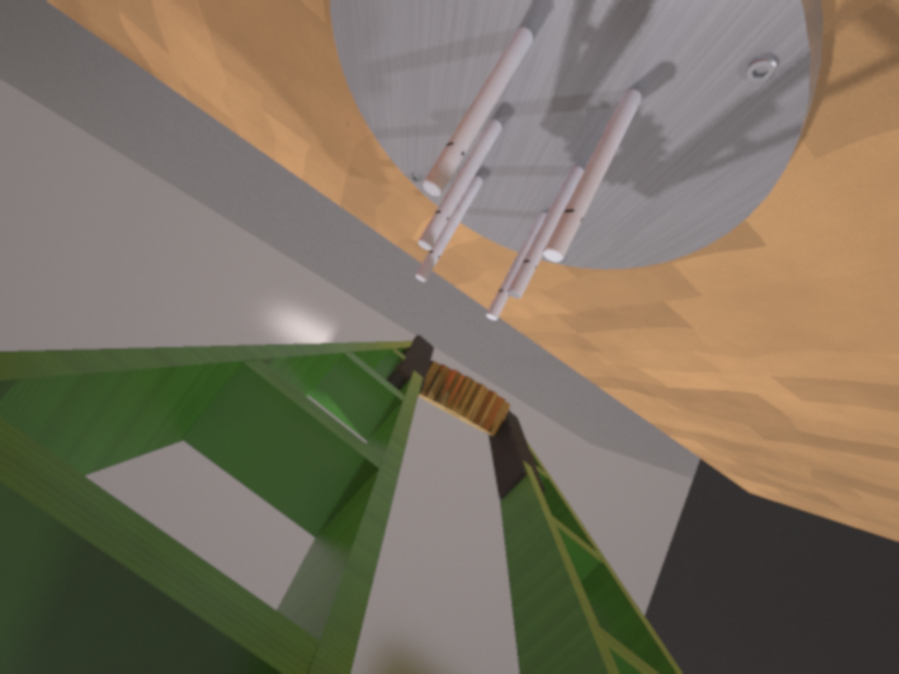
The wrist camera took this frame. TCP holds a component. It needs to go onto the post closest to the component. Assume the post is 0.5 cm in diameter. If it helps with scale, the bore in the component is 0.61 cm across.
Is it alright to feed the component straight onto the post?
Yes. It's lined up and straight, so guide it straight on.
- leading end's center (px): (466, 383)
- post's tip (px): (513, 294)
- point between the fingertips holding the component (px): (460, 386)
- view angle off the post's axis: 68°
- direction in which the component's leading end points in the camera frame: [0.47, -0.85, 0.21]
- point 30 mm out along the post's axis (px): (471, 376)
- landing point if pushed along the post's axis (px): (512, 294)
